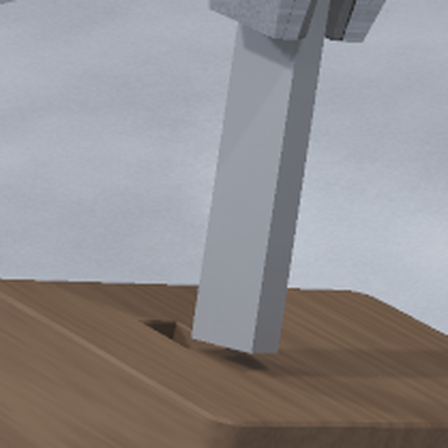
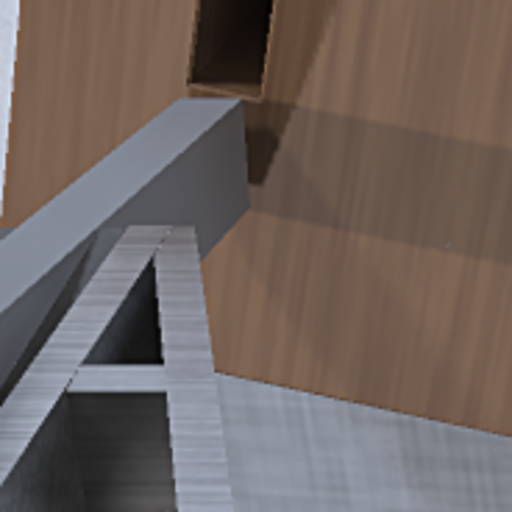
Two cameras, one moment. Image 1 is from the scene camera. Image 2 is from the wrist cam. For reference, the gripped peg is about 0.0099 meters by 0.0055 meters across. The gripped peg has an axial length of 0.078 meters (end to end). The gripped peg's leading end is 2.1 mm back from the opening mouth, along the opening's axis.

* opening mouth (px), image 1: (181, 334)
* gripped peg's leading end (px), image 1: (234, 345)
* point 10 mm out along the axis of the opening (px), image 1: (199, 261)
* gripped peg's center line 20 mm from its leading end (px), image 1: (257, 191)
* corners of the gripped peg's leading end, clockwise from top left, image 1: (191, 338), (217, 337), (277, 352), (251, 353)
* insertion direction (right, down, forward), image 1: [-0.23, 0.96, 0.15]
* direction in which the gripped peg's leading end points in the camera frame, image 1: [-0.15, 0.99, 0.04]
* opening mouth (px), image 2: (231, 36)
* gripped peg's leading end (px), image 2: (214, 153)
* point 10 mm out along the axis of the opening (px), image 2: (200, 73)
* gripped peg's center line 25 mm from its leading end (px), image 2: (136, 227)
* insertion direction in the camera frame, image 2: [0.04, -0.41, 0.91]
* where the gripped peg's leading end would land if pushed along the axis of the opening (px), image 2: (221, 144)
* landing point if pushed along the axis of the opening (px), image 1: (230, 361)

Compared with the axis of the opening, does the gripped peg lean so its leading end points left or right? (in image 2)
left

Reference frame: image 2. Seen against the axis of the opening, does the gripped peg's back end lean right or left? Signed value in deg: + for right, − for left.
2

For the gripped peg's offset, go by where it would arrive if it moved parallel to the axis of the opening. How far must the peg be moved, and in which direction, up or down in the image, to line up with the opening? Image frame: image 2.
10.1 mm up

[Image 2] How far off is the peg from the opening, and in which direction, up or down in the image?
10.1 mm down

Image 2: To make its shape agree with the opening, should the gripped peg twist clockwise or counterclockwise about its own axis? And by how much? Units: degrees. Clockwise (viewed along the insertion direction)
13° clockwise

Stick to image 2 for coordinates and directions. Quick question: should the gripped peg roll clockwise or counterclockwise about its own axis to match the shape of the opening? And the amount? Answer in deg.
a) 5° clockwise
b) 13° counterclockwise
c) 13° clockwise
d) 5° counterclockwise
c

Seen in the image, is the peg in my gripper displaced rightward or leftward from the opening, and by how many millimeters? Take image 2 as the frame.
Leftward, 2.0 mm

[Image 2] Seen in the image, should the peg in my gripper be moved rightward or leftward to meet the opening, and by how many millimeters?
Rightward, 2.0 mm

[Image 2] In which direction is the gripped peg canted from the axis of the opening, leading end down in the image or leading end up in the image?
down

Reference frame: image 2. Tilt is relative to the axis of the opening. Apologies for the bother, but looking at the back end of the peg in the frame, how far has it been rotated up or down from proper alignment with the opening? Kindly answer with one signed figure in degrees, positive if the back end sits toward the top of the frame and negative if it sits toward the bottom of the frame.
+8°
